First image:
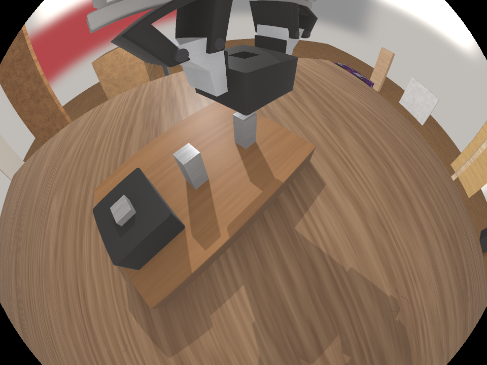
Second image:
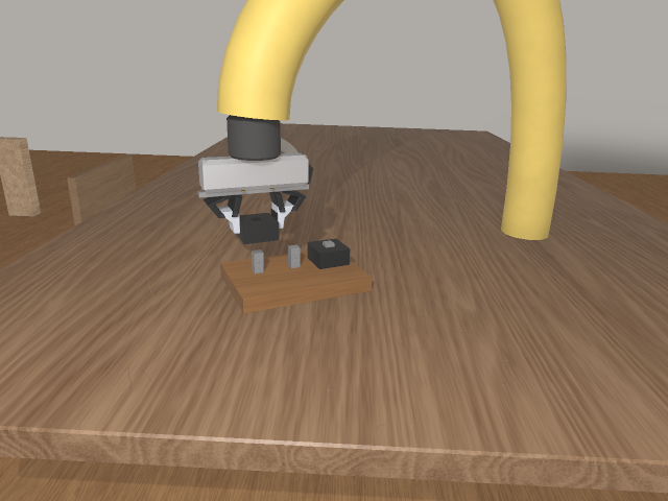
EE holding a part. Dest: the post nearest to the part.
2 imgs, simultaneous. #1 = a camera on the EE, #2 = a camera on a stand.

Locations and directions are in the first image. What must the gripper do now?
It's lined up and straight, so guide it straight on.
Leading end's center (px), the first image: (244, 88)
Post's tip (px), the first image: (244, 114)
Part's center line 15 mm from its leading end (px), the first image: (244, 65)
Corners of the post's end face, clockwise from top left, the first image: (232, 114), (244, 107), (257, 113), (245, 121)
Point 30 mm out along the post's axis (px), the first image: (244, 72)
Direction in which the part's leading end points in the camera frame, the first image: [0.01, 0.53, 0.85]
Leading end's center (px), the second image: (256, 236)
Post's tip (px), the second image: (257, 251)
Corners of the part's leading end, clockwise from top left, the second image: (234, 233), (268, 229), (279, 240), (244, 244)
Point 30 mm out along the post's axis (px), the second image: (256, 228)
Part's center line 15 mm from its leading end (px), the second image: (256, 224)
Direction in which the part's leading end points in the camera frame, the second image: [-0.03, 0.93, 0.36]
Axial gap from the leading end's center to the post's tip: 19.3 mm
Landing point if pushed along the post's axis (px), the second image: (257, 251)
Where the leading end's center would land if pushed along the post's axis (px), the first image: (244, 114)
